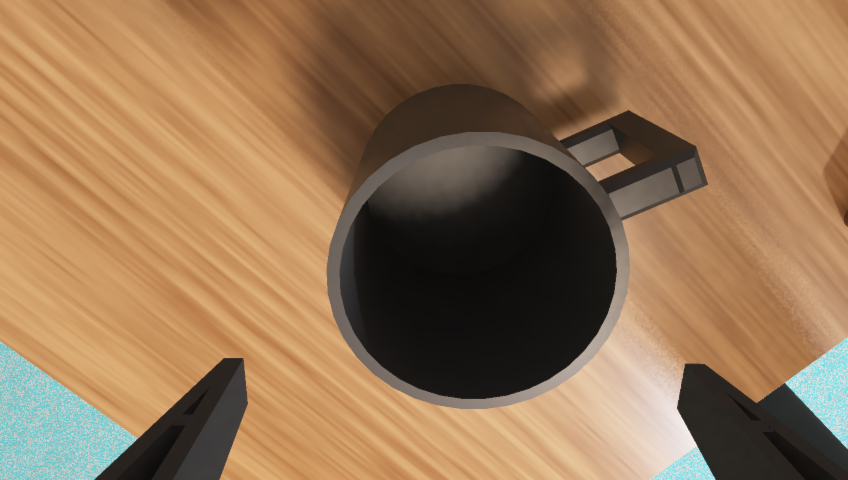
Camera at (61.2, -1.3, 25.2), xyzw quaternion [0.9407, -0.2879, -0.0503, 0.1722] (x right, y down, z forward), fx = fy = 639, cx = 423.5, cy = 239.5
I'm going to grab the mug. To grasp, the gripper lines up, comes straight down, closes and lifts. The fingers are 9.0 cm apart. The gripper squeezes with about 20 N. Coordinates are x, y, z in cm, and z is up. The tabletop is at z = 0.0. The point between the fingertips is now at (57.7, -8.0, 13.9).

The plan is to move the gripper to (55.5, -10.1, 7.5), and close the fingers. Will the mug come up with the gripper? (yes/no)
no

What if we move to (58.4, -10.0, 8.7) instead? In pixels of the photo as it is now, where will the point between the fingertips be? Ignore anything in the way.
(511, 319)

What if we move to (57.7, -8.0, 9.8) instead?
(455, 299)

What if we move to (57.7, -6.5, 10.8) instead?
(423, 268)

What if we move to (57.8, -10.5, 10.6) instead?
(510, 379)

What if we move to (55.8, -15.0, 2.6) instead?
(499, 372)

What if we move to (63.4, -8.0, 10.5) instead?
(652, 189)

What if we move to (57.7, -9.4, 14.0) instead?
(500, 433)

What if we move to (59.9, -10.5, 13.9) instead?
(613, 421)
